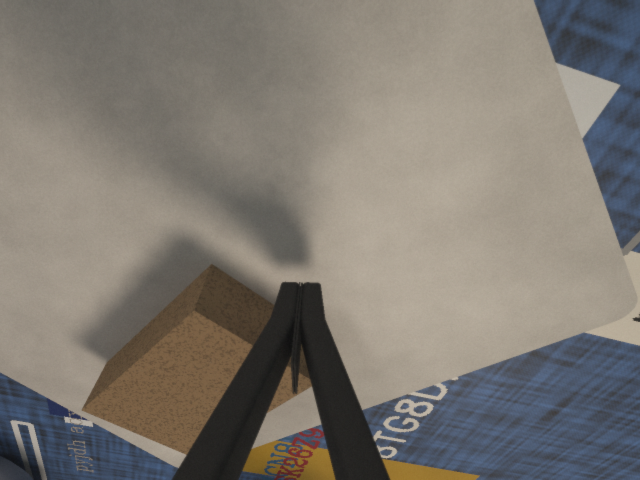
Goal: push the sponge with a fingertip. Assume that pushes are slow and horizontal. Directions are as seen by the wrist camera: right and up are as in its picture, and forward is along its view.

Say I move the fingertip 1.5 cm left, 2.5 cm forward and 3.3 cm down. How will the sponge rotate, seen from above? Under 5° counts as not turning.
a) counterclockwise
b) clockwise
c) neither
b
